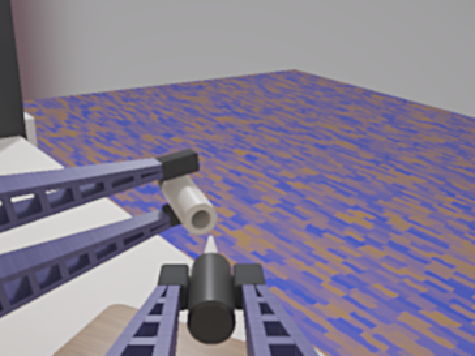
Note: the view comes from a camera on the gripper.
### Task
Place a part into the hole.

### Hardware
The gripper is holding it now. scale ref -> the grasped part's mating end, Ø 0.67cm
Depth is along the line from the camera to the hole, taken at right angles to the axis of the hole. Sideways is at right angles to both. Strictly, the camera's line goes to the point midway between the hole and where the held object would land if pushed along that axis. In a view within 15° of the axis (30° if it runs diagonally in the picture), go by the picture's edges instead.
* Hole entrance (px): [201, 219]
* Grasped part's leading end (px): [210, 237]
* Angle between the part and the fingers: 0.0°
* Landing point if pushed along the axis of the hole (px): [198, 220]
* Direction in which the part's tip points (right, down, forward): [0.01, -0.38, 0.93]
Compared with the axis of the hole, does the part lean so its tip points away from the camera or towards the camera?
Away
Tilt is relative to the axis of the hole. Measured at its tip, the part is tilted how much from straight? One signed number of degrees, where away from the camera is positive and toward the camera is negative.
+18.6°
